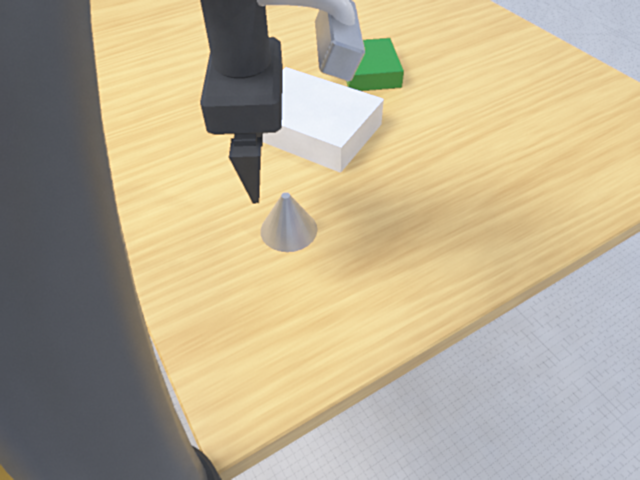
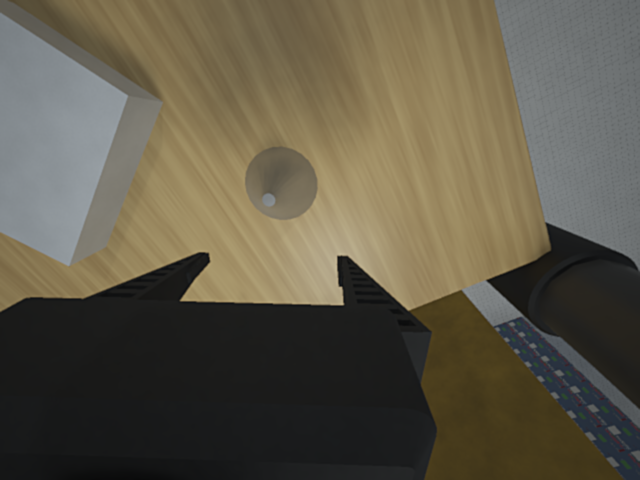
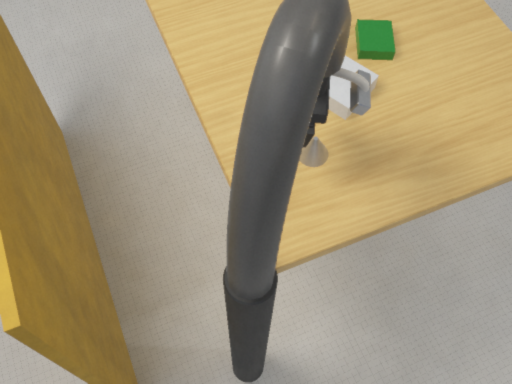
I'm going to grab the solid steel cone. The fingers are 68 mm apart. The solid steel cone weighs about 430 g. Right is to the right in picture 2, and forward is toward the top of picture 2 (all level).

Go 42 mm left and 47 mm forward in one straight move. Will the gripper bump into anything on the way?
No.
